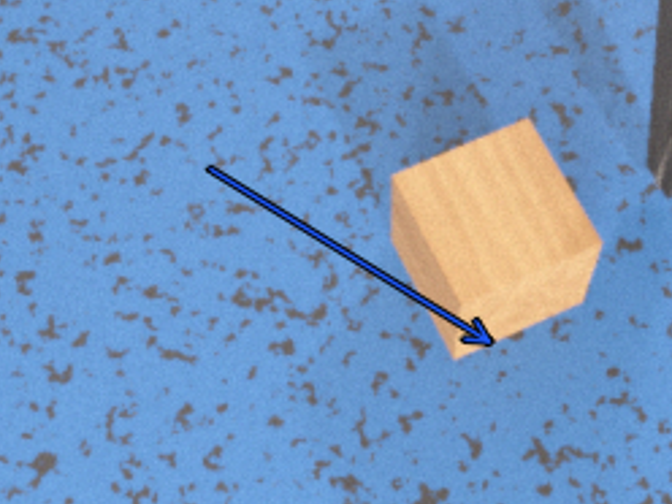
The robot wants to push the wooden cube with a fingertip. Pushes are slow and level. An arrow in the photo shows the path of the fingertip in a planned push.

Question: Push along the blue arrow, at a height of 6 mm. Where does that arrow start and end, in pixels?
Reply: From [209, 168] to [488, 341]

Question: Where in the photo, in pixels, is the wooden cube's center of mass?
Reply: [490, 241]

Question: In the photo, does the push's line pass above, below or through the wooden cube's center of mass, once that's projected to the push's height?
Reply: Below it

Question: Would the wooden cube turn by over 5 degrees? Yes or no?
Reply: Yes
